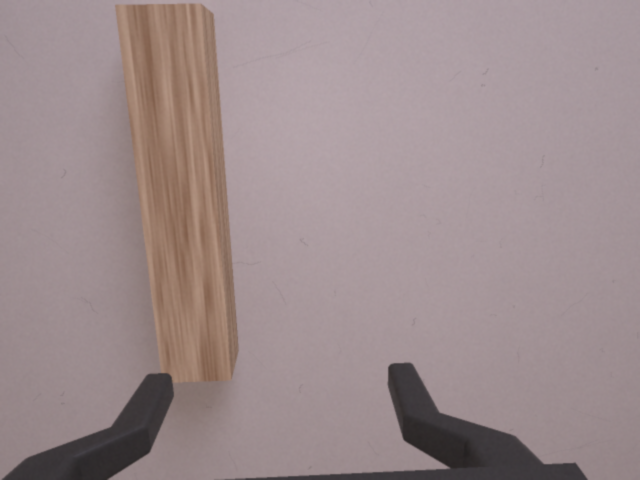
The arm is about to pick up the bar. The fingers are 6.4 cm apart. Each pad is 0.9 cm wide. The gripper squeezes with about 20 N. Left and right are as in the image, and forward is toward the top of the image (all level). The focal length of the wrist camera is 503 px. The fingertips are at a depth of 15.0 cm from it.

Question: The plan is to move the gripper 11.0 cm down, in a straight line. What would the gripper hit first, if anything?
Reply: The bar
